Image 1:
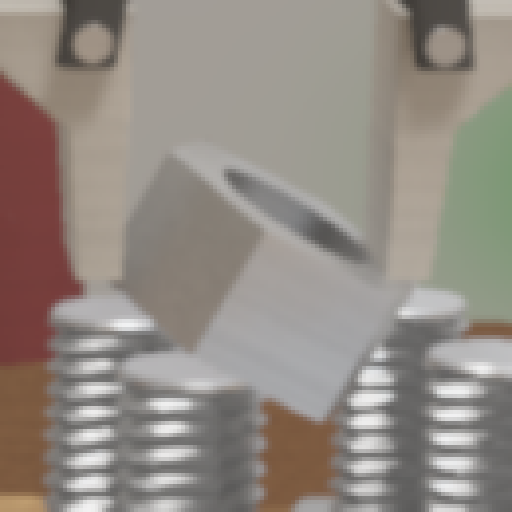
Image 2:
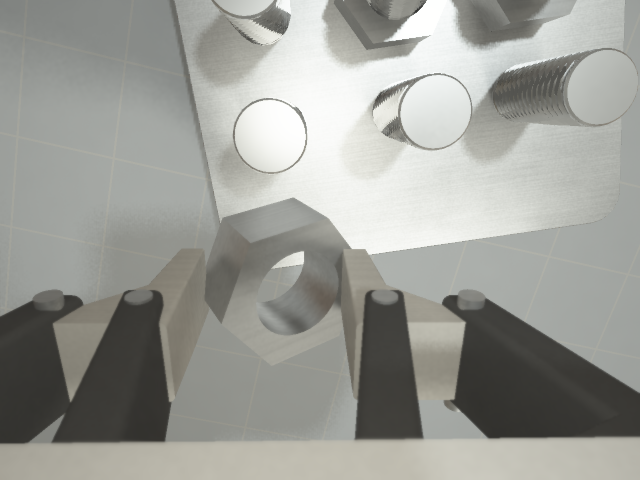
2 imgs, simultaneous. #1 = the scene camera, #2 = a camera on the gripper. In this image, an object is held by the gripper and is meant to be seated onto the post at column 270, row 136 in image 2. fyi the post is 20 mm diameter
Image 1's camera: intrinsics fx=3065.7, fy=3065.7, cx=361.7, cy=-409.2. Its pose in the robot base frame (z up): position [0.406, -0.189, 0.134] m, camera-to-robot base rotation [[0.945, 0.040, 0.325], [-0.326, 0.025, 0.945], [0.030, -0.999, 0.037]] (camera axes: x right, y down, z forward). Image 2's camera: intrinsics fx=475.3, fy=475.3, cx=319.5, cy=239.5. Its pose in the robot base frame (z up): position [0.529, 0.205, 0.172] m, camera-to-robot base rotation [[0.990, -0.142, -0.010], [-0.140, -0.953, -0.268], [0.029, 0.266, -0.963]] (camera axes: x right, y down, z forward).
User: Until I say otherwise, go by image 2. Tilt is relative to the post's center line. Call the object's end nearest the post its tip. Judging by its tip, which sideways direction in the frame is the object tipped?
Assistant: Left

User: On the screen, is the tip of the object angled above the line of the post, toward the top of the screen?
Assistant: Yes

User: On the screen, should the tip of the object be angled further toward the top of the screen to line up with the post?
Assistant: No

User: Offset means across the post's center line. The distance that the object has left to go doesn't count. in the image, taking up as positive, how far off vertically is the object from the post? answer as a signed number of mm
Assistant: -31.3 mm

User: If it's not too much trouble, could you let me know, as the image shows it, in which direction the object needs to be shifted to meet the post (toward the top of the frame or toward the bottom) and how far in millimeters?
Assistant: Toward the top of the frame, 31.3 mm
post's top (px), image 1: [192, 366]
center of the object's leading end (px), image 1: [224, 337]
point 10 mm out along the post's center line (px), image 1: [194, 289]
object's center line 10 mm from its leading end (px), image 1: [267, 266]
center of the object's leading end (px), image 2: [267, 265]
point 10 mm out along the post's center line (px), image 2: [267, 139]
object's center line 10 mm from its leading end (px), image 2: [285, 281]
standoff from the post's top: 10.3 mm
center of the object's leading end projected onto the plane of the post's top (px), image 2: [270, 253]
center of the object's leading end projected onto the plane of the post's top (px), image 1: [221, 423]
